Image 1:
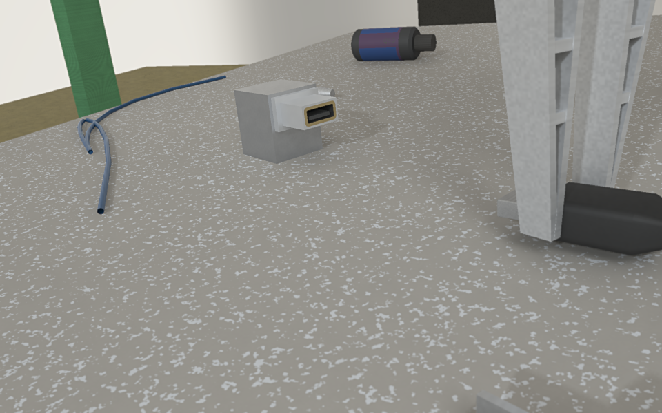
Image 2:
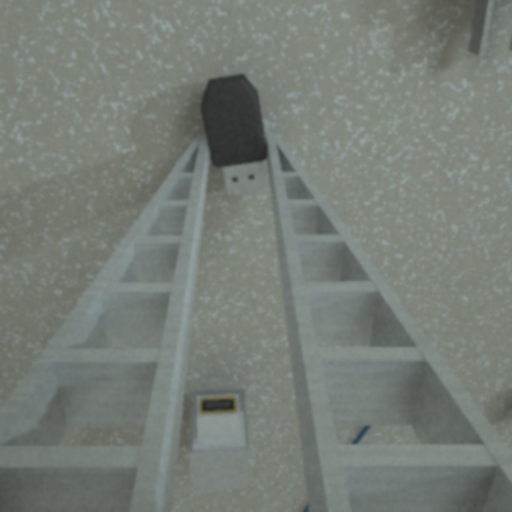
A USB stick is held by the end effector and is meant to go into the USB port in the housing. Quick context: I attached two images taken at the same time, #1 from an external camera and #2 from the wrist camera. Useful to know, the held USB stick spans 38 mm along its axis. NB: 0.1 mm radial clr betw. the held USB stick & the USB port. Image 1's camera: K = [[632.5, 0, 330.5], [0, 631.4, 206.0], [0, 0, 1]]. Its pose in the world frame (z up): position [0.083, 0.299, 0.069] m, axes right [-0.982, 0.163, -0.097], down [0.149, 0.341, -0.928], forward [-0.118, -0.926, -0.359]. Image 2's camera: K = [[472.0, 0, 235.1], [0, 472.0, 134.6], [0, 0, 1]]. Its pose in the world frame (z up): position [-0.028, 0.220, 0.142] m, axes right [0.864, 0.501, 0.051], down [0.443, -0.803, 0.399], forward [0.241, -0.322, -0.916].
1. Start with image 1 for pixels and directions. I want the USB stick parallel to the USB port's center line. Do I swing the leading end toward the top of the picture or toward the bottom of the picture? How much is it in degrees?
3.9 degrees up

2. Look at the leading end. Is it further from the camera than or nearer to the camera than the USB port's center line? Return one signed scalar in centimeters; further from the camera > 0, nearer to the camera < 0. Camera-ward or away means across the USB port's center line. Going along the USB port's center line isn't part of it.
-0.64

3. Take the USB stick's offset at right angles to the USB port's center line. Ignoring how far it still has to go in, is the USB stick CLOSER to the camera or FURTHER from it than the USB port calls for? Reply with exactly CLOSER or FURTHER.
CLOSER

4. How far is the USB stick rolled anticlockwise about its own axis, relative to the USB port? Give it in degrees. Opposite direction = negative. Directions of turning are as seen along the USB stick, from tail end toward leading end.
-3.0

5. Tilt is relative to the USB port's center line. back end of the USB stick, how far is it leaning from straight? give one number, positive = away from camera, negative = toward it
+7.9°

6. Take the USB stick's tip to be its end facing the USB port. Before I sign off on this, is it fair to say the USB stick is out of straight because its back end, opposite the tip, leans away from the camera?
Yes
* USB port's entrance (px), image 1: (320, 113)
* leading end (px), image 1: (507, 201)
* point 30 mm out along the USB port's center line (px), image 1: (378, 123)
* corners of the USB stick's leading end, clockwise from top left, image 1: (496, 199), (518, 186), (518, 203), (496, 216)
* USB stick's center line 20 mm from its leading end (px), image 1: (587, 214)
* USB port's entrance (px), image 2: (218, 405)
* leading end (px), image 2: (245, 189)
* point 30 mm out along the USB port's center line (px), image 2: (216, 346)
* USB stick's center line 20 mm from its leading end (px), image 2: (236, 135)
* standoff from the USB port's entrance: 8.75 cm
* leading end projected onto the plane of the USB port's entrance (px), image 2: (245, 379)
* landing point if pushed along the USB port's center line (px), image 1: (298, 149)

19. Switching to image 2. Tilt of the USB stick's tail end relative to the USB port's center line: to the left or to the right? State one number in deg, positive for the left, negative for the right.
8.8

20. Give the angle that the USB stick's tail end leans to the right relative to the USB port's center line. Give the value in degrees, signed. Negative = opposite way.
-8.8
